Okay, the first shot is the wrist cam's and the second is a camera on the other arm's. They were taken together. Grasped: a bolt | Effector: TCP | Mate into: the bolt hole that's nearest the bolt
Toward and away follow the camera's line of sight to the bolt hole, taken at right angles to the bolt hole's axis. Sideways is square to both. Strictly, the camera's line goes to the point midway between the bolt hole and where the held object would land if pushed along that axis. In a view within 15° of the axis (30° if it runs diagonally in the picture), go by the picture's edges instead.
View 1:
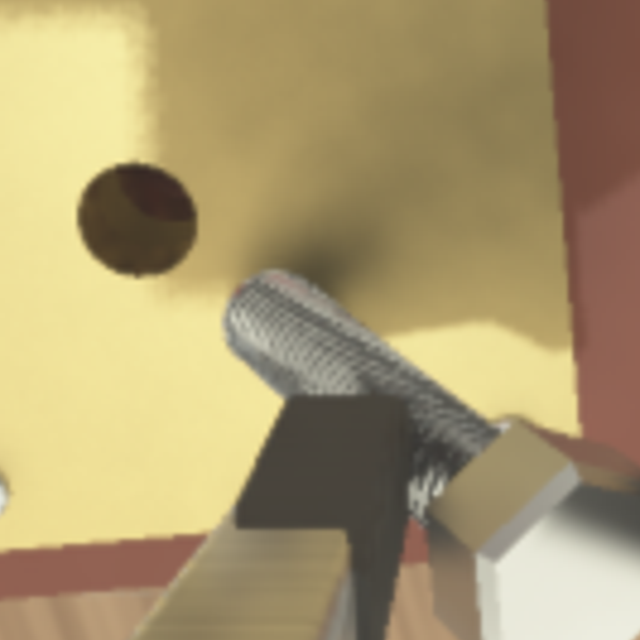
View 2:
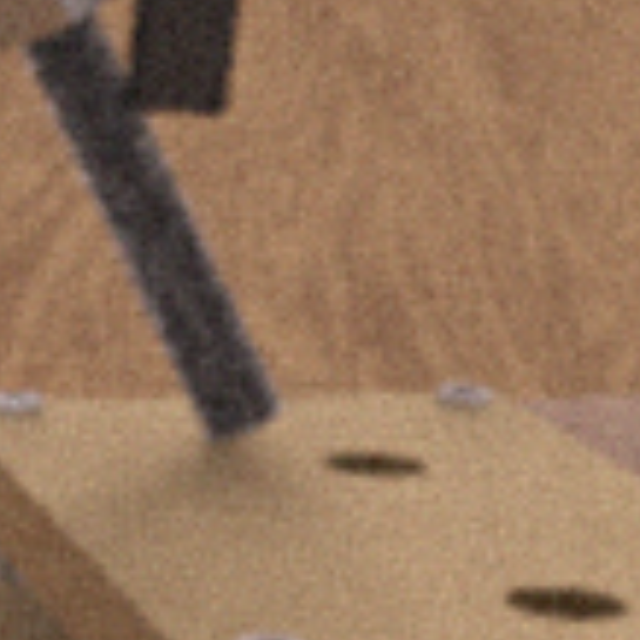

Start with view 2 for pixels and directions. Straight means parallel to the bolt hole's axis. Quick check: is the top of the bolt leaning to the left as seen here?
Yes.

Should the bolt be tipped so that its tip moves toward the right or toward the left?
Its tip should move toward the left.

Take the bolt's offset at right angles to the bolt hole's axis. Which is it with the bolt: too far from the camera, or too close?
Too far from the camera, 4.6 mm.

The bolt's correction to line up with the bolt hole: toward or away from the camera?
Toward

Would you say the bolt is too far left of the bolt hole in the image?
Yes

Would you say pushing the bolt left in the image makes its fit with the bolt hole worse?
Yes
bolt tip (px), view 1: [268, 316]
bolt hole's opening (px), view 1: [137, 220]
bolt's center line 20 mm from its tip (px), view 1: [376, 406]
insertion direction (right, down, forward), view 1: [-0.03, -0.31, 0.95]
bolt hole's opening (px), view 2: [374, 464]
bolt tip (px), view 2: [245, 424]
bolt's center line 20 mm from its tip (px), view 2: [152, 228]
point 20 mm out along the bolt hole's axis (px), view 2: [391, 240]
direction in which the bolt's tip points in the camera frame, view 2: [0.46, 0.86, 0.22]
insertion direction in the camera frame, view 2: [-0.01, 0.96, 0.26]
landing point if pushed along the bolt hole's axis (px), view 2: [244, 444]
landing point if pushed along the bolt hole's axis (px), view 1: [270, 308]

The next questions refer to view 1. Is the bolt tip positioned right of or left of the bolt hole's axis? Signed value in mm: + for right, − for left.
12.1
